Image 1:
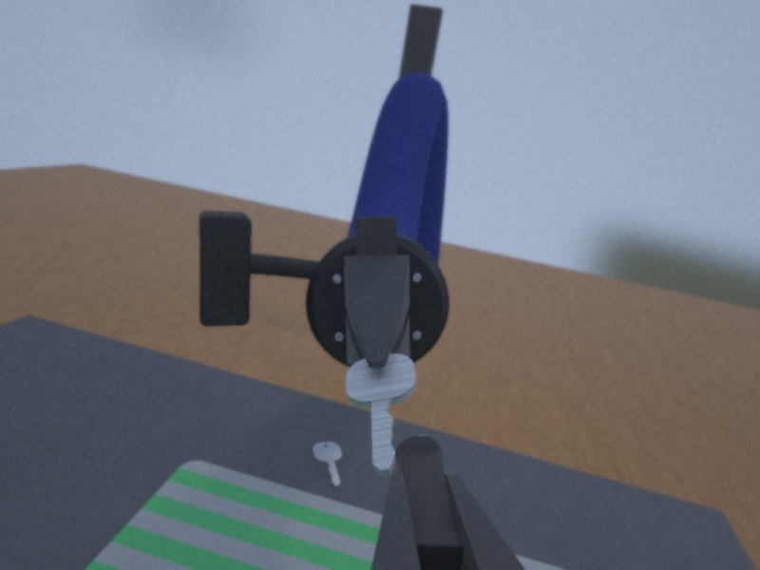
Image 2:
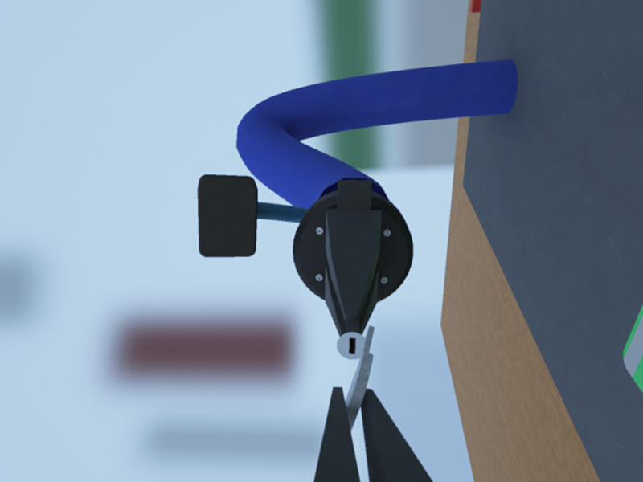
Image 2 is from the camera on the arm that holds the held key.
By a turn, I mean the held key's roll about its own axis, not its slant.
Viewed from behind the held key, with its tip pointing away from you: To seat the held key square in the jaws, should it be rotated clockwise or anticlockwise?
anticlockwise
